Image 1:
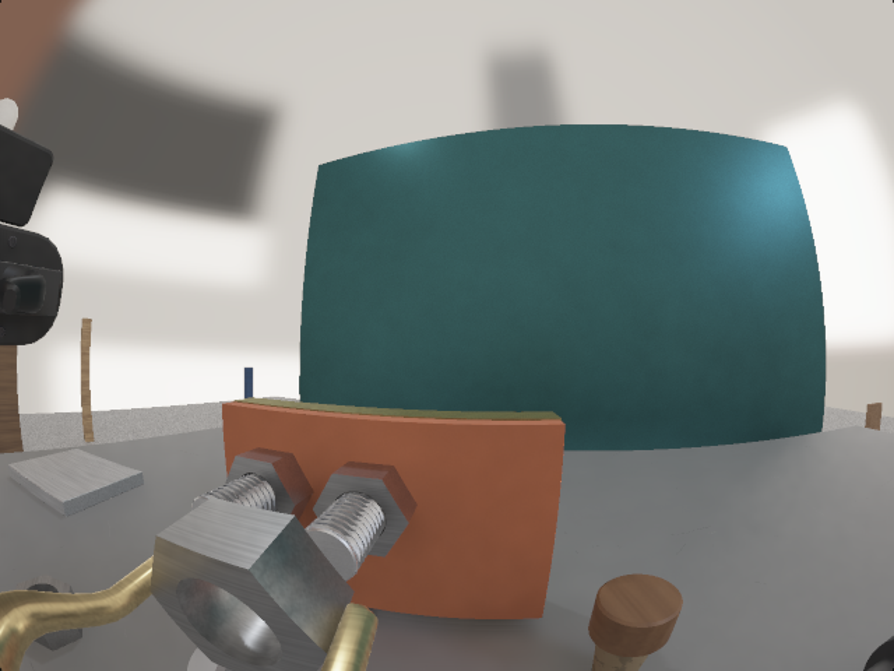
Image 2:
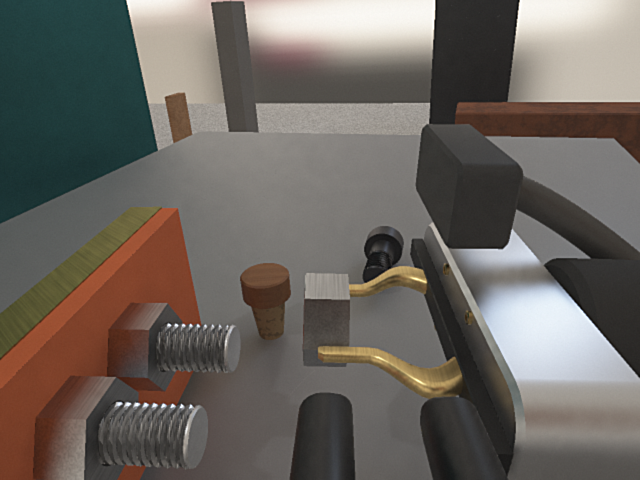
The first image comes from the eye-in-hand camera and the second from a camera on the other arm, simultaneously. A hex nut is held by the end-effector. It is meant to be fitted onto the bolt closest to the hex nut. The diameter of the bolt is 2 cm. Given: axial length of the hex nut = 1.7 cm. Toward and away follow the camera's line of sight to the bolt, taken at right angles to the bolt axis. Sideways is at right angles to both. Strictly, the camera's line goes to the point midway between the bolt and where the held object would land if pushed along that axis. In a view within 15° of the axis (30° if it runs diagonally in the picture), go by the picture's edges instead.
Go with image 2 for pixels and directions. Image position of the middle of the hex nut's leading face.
(304, 319)
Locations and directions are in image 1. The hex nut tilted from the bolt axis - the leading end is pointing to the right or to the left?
left
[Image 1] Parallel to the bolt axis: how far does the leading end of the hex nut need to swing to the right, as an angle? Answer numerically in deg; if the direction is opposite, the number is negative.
7
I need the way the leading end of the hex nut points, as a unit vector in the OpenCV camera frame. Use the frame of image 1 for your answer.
[0.01, -0.01, 1.00]
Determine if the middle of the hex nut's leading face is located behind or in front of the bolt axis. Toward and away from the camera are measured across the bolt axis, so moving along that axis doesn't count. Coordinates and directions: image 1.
in front
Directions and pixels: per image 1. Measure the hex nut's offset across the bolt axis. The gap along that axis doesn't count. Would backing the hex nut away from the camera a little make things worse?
No
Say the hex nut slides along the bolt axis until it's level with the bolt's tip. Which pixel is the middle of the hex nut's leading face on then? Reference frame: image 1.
(326, 516)
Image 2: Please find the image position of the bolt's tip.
(234, 348)
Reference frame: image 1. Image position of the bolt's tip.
(324, 557)
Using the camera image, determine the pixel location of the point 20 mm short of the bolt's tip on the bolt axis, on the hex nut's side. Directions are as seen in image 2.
(281, 349)
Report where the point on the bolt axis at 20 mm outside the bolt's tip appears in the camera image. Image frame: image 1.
(292, 595)
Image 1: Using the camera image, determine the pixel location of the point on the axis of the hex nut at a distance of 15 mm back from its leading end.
(231, 619)
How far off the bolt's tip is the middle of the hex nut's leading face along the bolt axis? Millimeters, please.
30.4 mm
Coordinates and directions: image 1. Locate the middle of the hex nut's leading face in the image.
(266, 573)
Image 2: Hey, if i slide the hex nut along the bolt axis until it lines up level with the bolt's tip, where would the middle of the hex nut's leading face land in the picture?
(231, 318)
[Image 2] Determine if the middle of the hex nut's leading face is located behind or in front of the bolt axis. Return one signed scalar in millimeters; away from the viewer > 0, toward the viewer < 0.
-7.1
